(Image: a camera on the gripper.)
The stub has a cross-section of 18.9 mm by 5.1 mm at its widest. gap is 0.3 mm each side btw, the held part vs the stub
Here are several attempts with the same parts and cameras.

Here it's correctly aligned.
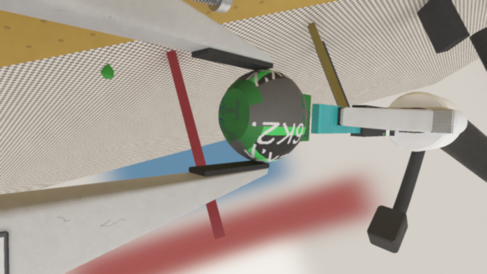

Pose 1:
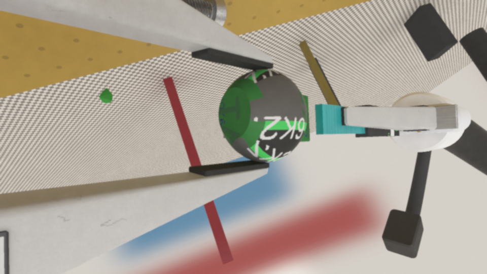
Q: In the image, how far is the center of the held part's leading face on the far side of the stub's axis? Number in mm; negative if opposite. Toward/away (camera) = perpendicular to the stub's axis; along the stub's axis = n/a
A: 4.2

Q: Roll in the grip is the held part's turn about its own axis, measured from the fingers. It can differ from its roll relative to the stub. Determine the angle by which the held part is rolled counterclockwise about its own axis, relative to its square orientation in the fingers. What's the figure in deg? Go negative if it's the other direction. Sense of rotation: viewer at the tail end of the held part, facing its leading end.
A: 7.2

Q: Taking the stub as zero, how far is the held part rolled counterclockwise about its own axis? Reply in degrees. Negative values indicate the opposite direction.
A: 1.3
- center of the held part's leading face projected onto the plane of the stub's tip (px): (313, 120)
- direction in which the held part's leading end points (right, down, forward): [0.70, 0.01, 0.71]

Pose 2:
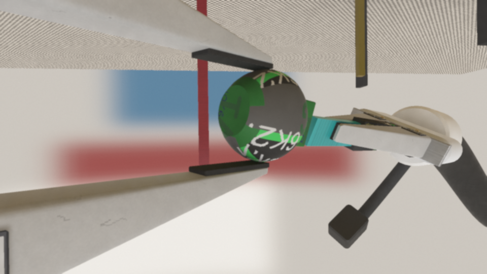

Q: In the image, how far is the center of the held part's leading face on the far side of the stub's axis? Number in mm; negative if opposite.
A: -2.0

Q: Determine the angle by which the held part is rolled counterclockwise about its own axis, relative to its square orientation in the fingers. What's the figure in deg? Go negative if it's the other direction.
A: -11.4

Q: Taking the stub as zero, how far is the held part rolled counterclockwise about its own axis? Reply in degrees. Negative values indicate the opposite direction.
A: 9.0
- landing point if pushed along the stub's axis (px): (312, 123)
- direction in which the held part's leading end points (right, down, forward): [0.72, 0.06, 0.69]

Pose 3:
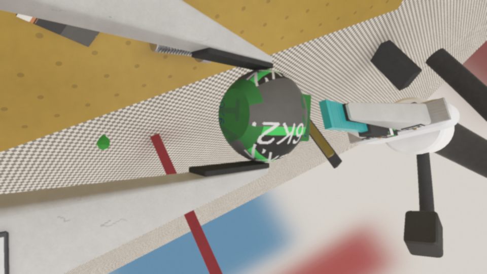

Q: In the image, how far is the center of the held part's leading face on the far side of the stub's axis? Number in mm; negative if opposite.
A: 2.7

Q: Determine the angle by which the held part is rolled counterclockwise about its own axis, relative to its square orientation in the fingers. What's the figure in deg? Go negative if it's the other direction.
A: 0.0

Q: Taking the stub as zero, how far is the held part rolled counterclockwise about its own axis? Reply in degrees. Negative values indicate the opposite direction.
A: -18.2
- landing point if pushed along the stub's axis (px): (320, 120)
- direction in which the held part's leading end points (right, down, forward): [0.72, -0.02, 0.70]

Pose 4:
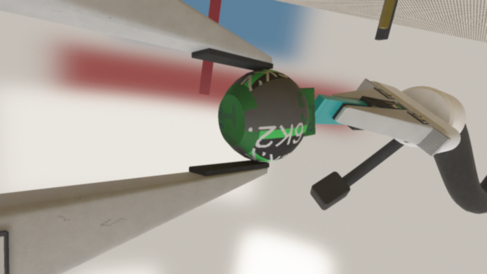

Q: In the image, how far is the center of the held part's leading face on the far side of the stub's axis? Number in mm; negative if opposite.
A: -1.8

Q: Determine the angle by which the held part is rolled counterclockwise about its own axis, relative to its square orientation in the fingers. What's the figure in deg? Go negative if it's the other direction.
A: -0.4

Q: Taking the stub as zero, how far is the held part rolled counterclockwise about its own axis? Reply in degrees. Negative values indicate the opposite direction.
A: 37.0
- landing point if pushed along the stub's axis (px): (315, 112)
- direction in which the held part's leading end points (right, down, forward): [0.78, -0.13, 0.61]

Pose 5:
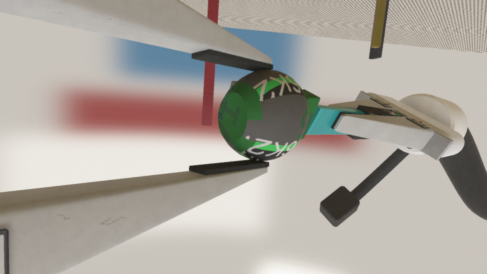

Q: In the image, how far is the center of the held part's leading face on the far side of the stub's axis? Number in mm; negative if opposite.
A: -2.3

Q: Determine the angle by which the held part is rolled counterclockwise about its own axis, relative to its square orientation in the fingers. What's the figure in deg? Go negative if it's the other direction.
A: -25.9

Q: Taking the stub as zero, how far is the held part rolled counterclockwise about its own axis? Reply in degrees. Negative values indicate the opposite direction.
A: 3.7
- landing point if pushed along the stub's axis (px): (314, 115)
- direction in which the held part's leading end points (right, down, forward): [0.76, -0.08, 0.65]

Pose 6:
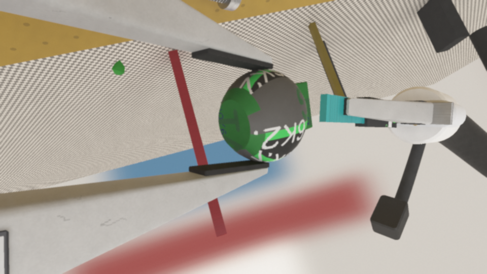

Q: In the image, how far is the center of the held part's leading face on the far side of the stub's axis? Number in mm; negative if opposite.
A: -3.8

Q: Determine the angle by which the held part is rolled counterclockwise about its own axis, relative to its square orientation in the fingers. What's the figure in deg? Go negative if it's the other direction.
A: 2.6

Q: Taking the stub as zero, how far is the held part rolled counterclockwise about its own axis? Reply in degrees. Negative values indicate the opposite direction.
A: 2.7
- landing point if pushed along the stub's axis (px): (328, 108)
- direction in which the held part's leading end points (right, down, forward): [0.71, -0.24, 0.66]
